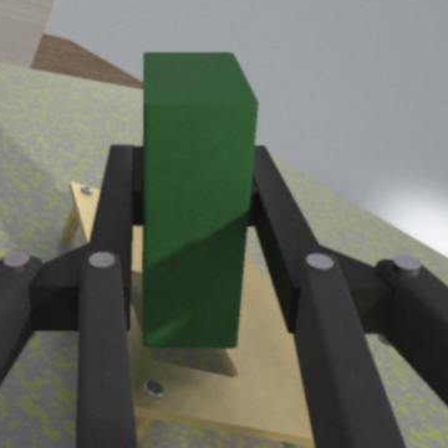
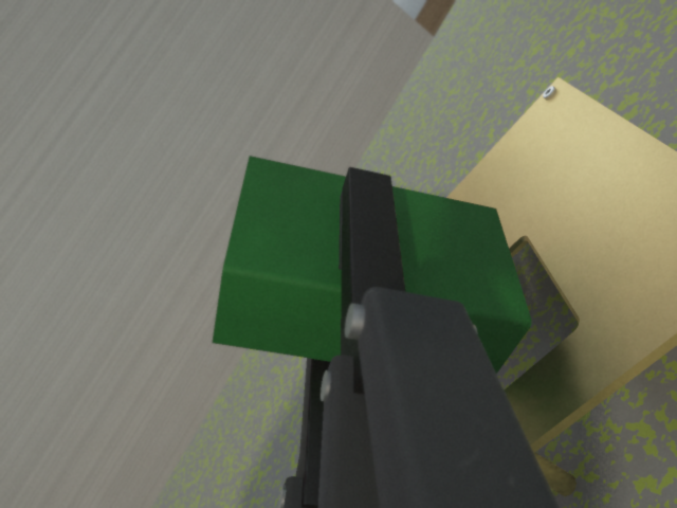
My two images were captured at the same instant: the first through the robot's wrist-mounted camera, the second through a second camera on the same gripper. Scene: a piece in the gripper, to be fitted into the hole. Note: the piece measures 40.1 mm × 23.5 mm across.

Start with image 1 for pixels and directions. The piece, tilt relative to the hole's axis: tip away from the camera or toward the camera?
away
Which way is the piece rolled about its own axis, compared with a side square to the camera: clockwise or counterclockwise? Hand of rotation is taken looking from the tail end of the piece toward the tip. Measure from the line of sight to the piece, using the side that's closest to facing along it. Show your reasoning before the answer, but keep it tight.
Across its tip, its midline runs from [142, 296] to [227, 297]
Square to the camera, that would run from [142, 294] to [228, 299]
So it's rolled about 5° counterclockwise
Final answer: counterclockwise
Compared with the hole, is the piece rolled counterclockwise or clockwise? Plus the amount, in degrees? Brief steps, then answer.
Across its tip, its midline runs from [142, 296] to [227, 297]
Matched to the hole, that would run from [143, 302] to [225, 291]
So it's rolled about 12° clockwise
Final answer: clockwise, 12°
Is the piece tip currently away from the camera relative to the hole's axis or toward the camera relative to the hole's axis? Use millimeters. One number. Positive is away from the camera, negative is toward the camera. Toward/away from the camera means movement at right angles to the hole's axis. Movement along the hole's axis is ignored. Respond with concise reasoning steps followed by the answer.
Image 1: tip at [184, 296], hole at [174, 317]
Image 2: tip at [491, 292], hole at [511, 307]
Let g be the gap along the axis, d the offset away from image 1's camera, and s the offset to the right in image 1
s ≈ 0.0 mm
In image 1 it looks 6.3 mm out along the axis: 0.89 g + 0.46 d = 6.3
In image 2 it looks 0.0 mm across the axis (down is positive): -0.74 d - 0.67 s = 0.0
Solving: g = 7.1 mm, d = 0.0 mm
Final answer: 0.0
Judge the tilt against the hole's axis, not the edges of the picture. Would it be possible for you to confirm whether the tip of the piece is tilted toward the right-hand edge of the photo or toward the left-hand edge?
It is tilted toward the right-hand edge.
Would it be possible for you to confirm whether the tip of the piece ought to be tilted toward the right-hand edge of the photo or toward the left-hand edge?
It ought to be tilted toward the left-hand edge.
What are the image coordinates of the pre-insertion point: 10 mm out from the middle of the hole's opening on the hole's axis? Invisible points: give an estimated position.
[189, 288]
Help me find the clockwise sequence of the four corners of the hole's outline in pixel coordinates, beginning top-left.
[121, 268], [190, 286], [236, 375], [153, 358]
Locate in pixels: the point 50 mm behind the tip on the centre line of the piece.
[191, 128]
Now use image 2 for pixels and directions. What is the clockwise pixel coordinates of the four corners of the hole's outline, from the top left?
[463, 295], [523, 236], [577, 324], [496, 391]
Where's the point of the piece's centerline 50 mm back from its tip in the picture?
[290, 255]
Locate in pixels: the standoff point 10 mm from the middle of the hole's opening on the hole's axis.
[482, 286]
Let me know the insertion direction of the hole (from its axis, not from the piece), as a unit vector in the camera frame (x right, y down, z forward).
[0.79, 0.53, 0.31]
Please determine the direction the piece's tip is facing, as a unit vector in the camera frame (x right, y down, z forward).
[0.97, 0.18, 0.17]
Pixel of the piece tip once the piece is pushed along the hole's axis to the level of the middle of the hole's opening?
[511, 307]
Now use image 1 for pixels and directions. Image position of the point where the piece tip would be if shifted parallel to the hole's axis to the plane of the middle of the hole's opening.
[174, 317]
